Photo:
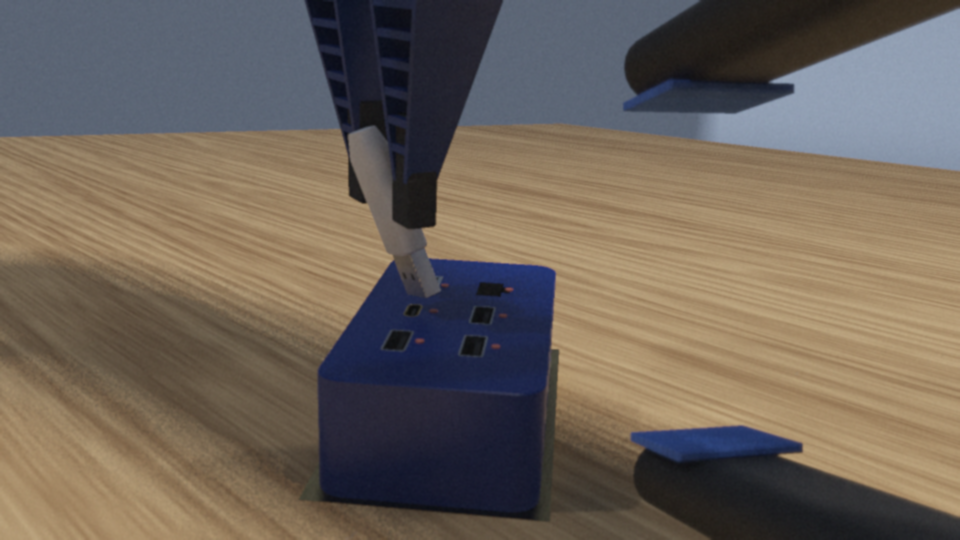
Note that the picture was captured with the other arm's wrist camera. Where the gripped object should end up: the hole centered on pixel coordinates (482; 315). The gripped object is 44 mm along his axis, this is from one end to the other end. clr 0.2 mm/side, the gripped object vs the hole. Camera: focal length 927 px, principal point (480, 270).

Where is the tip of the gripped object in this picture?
(424, 293)

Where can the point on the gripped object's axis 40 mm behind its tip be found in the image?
(366, 144)

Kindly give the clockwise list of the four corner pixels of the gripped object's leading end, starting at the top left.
(407, 295), (422, 287), (441, 291), (426, 298)

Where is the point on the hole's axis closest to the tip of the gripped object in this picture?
(483, 295)

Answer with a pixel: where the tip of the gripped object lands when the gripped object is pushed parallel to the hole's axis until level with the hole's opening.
(423, 312)

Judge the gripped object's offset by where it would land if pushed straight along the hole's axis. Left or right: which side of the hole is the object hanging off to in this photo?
left

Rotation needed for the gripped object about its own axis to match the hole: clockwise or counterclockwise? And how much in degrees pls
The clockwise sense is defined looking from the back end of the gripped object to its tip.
clockwise, 35.6°

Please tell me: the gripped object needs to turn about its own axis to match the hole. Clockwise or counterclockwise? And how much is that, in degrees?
clockwise, 35.6°

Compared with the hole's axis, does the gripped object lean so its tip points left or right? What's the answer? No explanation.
right

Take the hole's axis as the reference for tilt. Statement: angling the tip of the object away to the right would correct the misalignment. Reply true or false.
false

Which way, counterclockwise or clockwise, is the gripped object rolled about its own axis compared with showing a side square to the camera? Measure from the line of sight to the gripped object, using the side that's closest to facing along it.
counterclockwise

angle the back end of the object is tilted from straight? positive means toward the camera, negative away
-3.6°

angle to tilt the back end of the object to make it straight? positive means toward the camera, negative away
+3.6°

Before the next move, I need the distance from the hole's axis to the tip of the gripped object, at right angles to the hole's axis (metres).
0.0150 m
